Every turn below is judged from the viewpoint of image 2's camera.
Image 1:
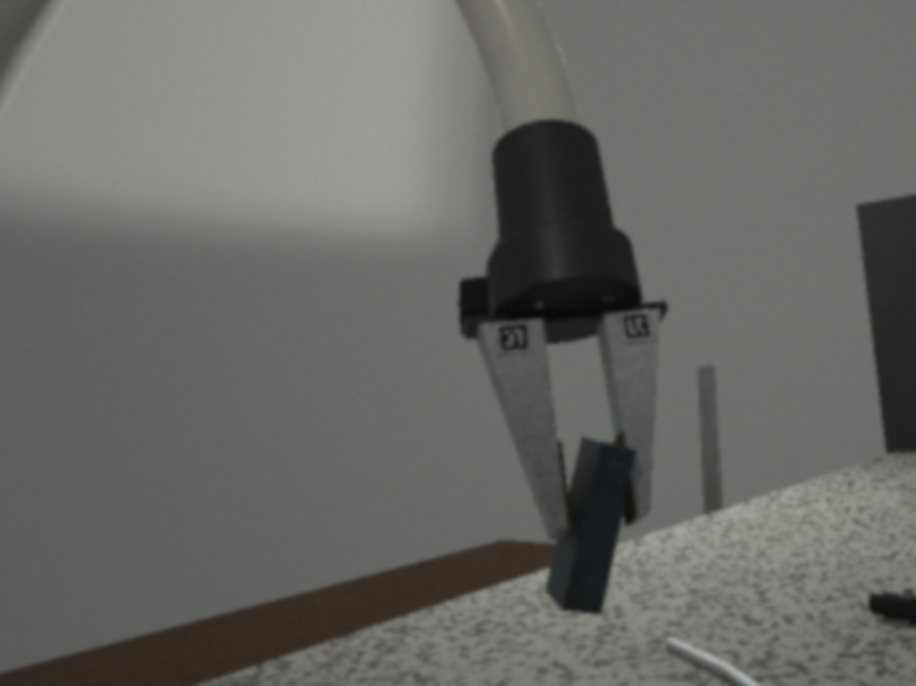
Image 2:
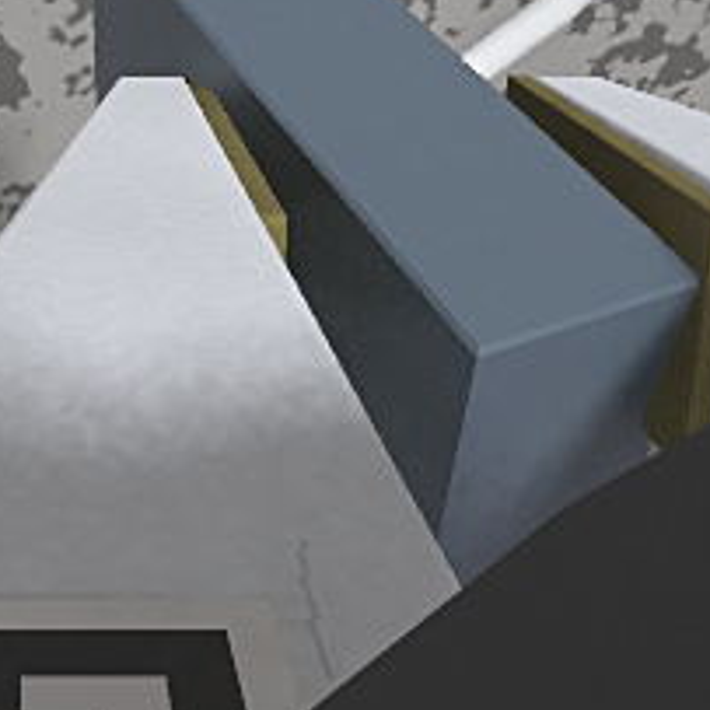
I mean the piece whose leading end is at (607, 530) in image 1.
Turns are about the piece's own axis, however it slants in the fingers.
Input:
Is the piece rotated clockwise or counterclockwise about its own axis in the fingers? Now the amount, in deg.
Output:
counterclockwise, 19°
